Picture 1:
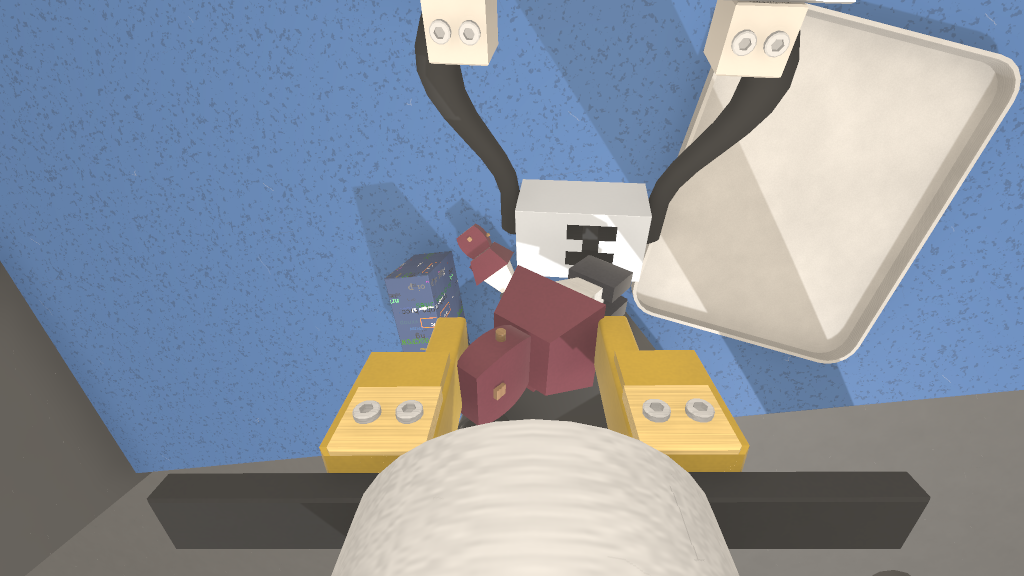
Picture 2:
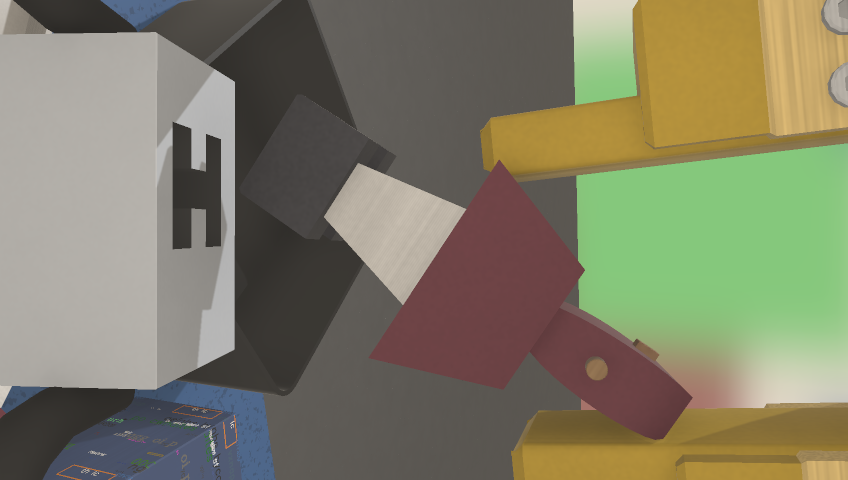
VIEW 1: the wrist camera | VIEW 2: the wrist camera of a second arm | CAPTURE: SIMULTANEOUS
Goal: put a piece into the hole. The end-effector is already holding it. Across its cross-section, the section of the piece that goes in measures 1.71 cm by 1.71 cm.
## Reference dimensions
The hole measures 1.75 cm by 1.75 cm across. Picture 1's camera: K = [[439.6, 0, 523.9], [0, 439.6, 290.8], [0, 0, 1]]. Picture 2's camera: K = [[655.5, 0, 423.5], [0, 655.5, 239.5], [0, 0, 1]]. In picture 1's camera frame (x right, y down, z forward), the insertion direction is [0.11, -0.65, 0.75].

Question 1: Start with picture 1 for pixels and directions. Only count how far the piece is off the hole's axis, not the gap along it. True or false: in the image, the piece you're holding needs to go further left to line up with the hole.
True
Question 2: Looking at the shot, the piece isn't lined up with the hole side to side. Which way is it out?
Right
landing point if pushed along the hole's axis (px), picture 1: (607, 263)
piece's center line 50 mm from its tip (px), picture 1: (515, 358)
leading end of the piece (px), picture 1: (608, 283)
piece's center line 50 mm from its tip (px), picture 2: (555, 330)
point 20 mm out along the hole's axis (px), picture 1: (590, 281)
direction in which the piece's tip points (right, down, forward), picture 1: [0.63, -0.42, 0.65]
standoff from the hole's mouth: 11.8 mm
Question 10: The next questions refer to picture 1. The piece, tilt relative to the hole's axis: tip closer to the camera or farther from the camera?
farther
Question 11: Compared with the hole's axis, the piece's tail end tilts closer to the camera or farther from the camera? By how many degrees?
closer, 12 deg
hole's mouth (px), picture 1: (590, 246)
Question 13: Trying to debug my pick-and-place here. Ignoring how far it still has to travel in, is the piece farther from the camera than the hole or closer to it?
Farther
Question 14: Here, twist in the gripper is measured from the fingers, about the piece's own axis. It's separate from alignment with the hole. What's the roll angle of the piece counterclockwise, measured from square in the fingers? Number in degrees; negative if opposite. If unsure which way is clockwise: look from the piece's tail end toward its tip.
-3
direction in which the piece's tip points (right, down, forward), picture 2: [-0.82, -0.55, 0.17]
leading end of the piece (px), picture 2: (289, 150)
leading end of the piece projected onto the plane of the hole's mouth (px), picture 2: (217, 150)
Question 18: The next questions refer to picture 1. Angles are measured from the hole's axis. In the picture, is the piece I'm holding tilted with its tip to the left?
No
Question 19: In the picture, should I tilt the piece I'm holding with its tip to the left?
Yes
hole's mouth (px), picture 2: (198, 189)
